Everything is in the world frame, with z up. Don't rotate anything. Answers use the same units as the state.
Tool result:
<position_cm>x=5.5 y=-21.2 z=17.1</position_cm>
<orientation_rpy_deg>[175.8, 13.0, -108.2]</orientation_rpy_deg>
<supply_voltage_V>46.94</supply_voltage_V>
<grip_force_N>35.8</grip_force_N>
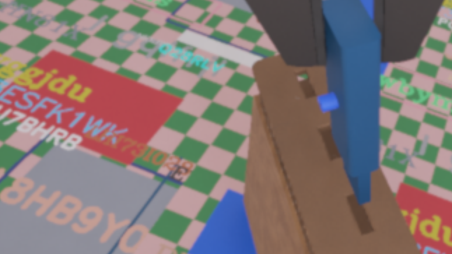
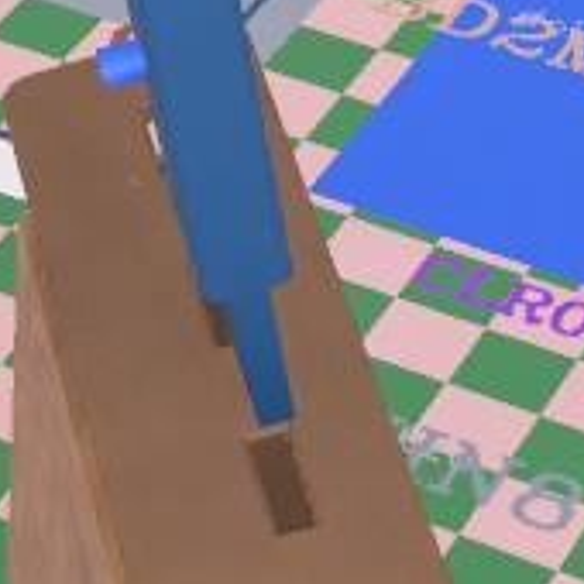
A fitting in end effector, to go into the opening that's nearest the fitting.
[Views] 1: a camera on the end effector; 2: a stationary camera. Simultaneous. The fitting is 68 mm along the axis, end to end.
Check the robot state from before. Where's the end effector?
x=5.5 y=-21.2 z=17.1
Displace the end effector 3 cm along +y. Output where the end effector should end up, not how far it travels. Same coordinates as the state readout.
x=5.5 y=-18.2 z=17.1
